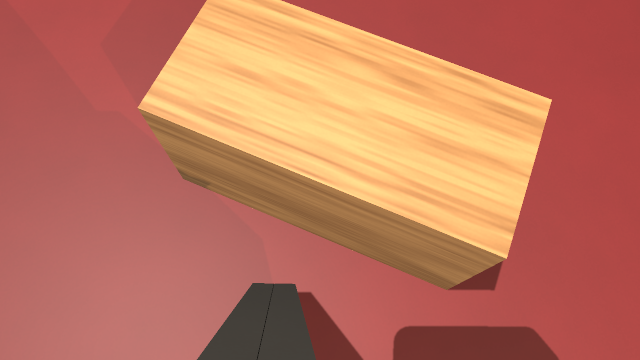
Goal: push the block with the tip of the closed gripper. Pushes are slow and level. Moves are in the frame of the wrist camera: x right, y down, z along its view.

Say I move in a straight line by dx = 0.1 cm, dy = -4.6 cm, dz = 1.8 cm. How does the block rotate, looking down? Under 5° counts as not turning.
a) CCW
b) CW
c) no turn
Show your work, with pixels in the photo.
The push goes from [274, 303] to [280, 167].
In the photo, it goes mostly up.
The center of mass is at [341, 144]. Projected to the push's height, it's at [338, 162].
The push's line passes left of the center of mass.
Pushing up, left of the center of mass, turns it clockwise.
Answer: b

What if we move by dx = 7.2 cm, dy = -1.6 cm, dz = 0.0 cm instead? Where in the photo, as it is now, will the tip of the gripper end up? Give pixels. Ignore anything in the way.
[489, 256]

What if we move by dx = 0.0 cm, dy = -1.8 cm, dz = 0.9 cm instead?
[276, 245]
